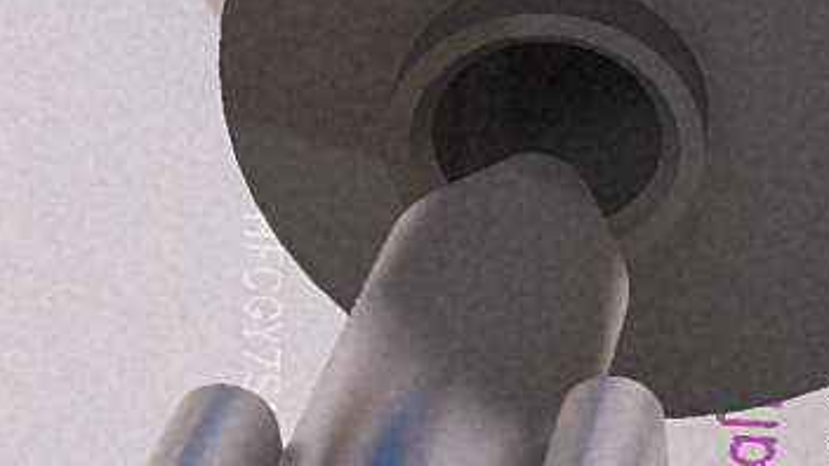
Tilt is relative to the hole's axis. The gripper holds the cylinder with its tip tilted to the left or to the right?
The tip is tilted to the right.

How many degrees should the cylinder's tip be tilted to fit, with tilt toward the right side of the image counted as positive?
-6°

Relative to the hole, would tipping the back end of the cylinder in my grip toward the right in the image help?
Yes
